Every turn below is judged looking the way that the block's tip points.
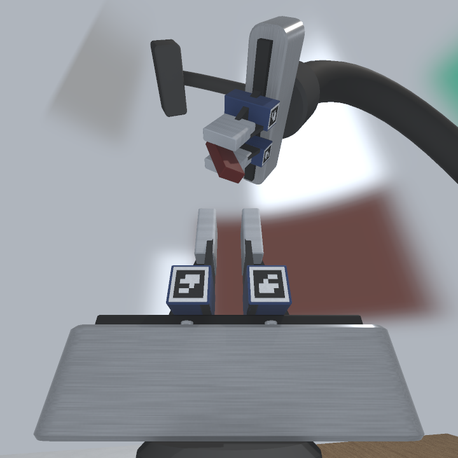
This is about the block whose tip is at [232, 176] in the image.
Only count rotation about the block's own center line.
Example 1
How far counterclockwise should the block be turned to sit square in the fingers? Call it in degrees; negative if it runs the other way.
-30.8

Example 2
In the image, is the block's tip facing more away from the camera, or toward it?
toward

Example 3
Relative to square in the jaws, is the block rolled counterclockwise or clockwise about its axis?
counterclockwise
